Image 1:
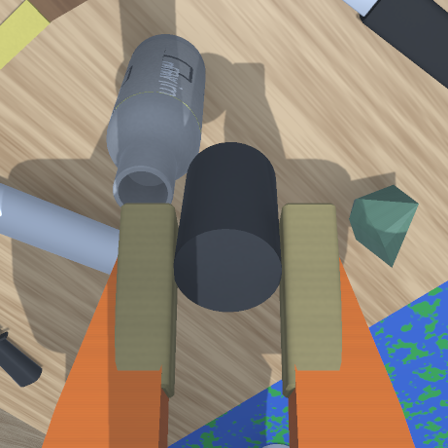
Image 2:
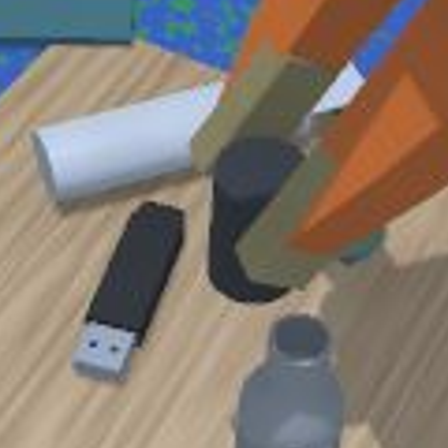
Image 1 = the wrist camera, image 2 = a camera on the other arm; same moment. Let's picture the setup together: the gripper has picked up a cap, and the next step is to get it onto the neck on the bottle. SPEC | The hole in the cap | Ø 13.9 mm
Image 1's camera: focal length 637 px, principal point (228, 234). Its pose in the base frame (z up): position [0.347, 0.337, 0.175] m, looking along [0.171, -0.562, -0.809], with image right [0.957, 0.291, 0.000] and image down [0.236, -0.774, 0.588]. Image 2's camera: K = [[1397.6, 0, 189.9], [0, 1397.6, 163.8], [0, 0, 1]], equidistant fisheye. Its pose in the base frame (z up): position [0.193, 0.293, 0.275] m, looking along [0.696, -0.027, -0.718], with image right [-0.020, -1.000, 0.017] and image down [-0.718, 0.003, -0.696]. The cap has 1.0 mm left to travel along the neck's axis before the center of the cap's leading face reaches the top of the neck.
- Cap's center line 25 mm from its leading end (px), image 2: (262, 183)
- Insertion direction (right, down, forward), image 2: [-0.02, 0.70, 0.72]
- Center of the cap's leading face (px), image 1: (231, 181)
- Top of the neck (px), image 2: (301, 338)

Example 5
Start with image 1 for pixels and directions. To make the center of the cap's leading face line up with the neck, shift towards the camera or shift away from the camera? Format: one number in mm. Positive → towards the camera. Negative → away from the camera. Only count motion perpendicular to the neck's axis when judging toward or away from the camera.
-5.6
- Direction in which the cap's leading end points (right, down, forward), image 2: [-0.04, 0.68, 0.73]
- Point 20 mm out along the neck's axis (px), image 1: (130, 252)
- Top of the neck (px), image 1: (143, 192)

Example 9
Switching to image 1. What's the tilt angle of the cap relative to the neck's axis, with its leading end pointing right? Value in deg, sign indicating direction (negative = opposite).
1
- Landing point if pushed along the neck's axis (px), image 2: (251, 272)

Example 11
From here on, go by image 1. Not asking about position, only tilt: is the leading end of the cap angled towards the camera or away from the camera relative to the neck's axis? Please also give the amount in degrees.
Towards, 1°
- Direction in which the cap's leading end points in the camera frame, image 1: [0.03, -0.60, 0.80]

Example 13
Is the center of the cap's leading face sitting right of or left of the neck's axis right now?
Right
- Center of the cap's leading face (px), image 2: (252, 269)
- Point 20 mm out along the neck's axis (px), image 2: (309, 270)
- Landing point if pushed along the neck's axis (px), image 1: (231, 178)
